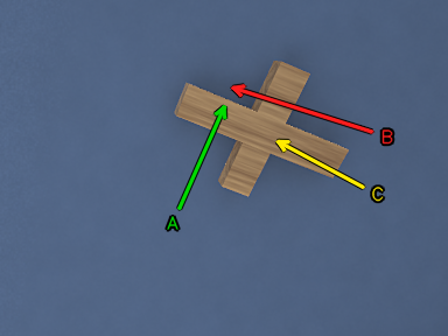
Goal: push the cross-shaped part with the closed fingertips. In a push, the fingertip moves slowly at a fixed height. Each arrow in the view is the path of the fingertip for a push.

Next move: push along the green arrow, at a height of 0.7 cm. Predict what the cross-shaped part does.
It slides, and turns clockwise by about 20° (seen from above).
